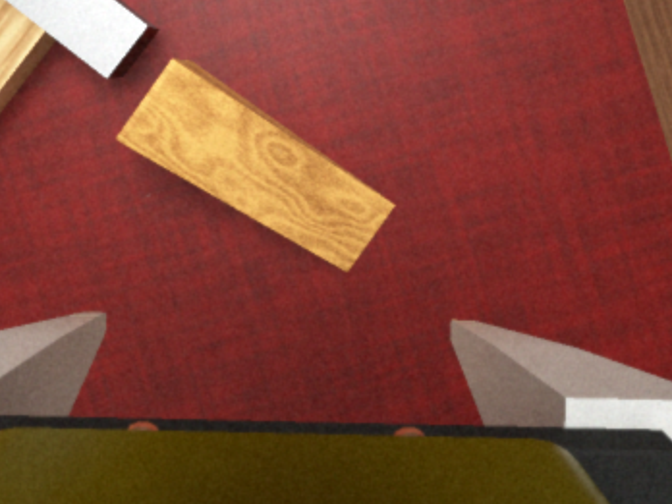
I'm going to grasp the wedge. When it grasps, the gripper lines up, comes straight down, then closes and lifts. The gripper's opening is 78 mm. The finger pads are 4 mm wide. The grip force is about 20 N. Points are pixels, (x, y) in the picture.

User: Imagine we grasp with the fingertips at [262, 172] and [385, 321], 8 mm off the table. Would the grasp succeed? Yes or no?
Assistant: No
